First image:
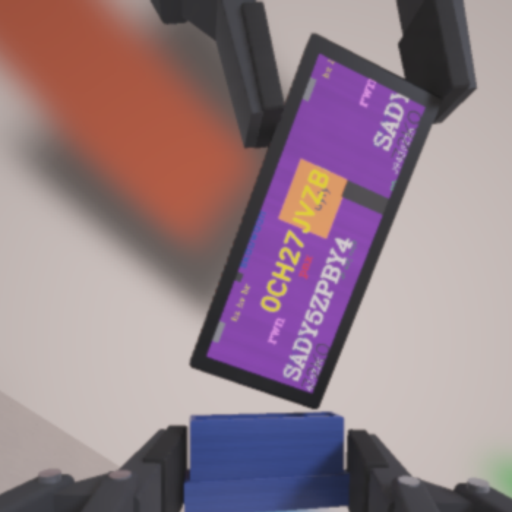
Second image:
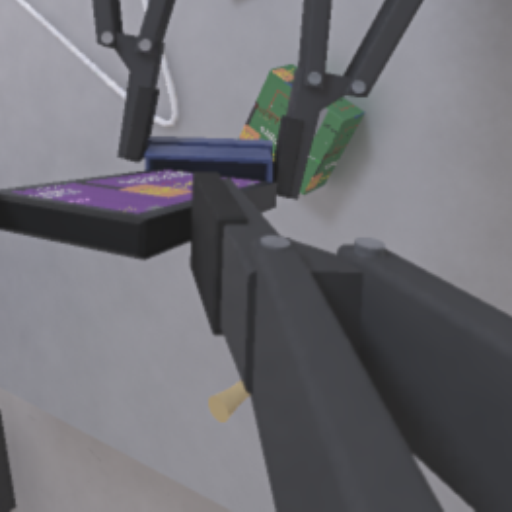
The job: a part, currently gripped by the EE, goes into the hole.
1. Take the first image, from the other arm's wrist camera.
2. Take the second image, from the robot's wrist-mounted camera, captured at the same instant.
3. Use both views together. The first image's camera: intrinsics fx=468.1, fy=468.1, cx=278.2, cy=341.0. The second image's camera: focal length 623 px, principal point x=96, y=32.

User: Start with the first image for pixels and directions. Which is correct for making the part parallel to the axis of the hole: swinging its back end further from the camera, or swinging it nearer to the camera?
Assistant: Further
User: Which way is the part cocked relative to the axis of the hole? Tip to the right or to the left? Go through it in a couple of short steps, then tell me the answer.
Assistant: Tip at x=253, y=387
50 mm back along its center line: x=313, y=231
If it were straight, that would be at x=253, y=223
The difference has a component of 58.5 px to the right
At about 3.32 px/mm, that's 58.5 / 3.32 = 17.6 mm
Its back end leans asin(17.6 / 50) = 21° that way, so its tip points to the left
Answer: Left
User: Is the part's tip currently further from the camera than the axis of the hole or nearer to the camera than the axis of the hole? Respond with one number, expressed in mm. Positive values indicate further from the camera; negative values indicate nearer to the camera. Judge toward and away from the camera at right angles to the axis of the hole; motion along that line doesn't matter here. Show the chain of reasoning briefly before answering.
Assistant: The first image: tip at x=253, y=387, hole at x=266, y=415
The second image: tip at x=217, y=186, hole at x=207, y=172
Let g be the gap along the axis, d the offset away from the first image's camera, and s the offset to the right in the first image
s ≈ -4.0 mm
In the first image it looks 8.5 mm out along the axis: 0.99 g + 0.15 d = 8.5
In the second image it looks 4.3 mm out along the axis: 0.25 g + 0.97 d - 0.06 s = 4.3
Solving: g = 8.3 mm, d = 2.1 mm
Answer: 2.1
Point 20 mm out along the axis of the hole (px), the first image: x=266, y=349
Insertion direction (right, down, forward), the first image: [0.00, 1.00, -0.01]
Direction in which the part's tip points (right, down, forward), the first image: [-0.36, 0.93, 0.09]
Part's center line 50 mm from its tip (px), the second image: x=155, y=200
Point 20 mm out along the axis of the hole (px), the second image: x=205, y=188
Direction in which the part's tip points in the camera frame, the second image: [0.51, 0.13, 0.85]
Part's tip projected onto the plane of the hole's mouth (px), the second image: x=217, y=180
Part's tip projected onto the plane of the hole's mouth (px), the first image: x=253, y=414
